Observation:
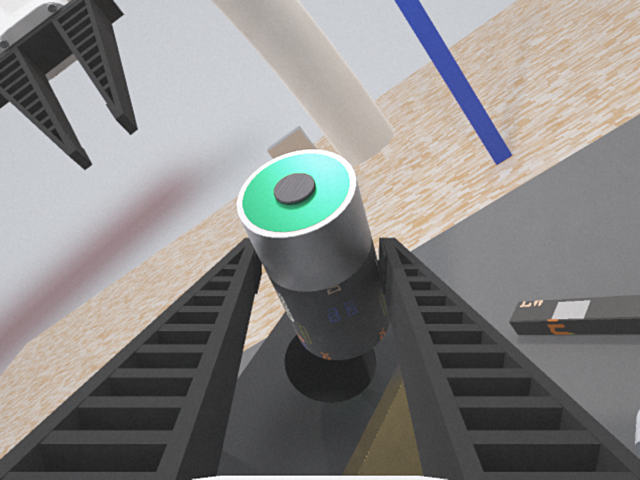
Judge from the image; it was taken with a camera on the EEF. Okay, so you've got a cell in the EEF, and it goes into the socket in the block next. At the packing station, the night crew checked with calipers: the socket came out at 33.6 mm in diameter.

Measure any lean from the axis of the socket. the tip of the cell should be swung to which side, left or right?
left

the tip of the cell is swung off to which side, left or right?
right

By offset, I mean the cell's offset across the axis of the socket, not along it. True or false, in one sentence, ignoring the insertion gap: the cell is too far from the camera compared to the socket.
True, it is too far from the camera.

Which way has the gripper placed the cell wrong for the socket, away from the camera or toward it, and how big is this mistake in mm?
Away from the camera, 3.8 mm.

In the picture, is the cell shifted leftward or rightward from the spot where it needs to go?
It's shifted rightward.

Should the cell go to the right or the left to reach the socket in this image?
The left
